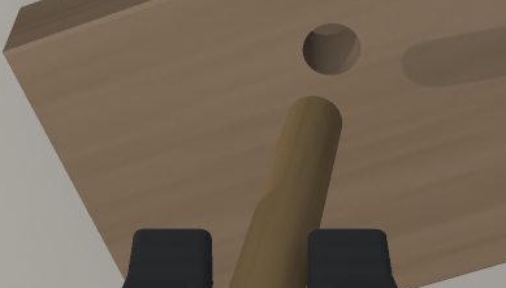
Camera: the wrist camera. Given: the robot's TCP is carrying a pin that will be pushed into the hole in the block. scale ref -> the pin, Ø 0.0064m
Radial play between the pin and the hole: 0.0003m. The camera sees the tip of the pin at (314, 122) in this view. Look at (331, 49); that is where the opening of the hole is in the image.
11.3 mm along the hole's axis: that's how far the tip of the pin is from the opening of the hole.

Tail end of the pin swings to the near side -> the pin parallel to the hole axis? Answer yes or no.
No
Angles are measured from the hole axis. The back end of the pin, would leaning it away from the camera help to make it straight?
Yes
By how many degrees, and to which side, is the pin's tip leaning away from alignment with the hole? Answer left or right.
8.1 degrees, right
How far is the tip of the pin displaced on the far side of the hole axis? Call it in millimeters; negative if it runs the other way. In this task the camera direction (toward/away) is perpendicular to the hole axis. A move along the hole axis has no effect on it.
3.0
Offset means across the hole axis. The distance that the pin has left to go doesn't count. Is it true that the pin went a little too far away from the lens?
Yes
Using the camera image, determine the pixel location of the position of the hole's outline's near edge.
(329, 23)
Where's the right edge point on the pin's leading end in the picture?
(342, 121)
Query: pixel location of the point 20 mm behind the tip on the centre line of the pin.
(290, 205)
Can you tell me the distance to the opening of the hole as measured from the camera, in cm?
14.3 cm
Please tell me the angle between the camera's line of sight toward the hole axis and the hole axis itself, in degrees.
27.4
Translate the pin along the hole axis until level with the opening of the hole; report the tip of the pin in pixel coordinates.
(310, 74)
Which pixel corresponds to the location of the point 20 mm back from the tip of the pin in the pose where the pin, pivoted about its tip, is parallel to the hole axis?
(322, 226)
